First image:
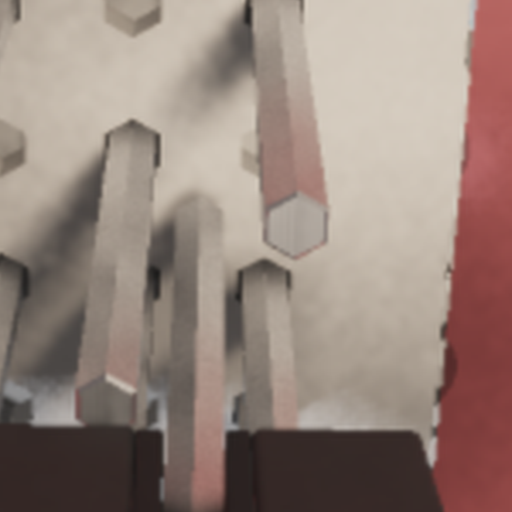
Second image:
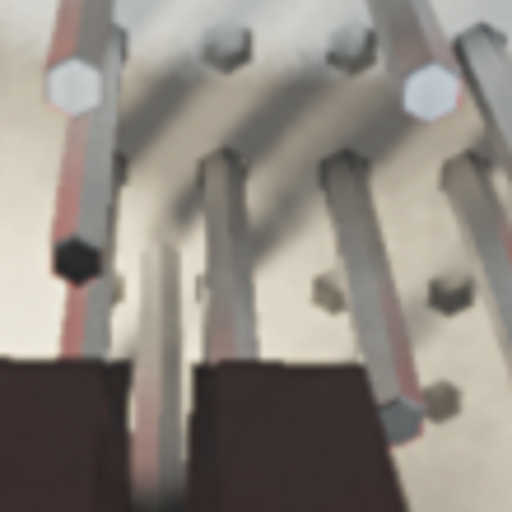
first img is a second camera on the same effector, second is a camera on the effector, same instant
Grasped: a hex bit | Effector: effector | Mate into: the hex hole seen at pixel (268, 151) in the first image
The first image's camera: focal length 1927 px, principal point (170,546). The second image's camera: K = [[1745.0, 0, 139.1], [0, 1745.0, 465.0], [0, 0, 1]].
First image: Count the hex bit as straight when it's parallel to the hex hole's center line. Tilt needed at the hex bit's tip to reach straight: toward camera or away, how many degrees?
Away, 3.0°

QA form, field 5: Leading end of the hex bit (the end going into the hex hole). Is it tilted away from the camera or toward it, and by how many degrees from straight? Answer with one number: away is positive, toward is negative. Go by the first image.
-3.0°

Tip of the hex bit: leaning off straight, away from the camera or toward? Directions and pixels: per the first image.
Toward

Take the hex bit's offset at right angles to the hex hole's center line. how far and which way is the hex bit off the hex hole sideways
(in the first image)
4.2 mm left

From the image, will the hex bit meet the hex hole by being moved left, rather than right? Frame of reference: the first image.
No

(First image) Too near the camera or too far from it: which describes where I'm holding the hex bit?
Too far from it.
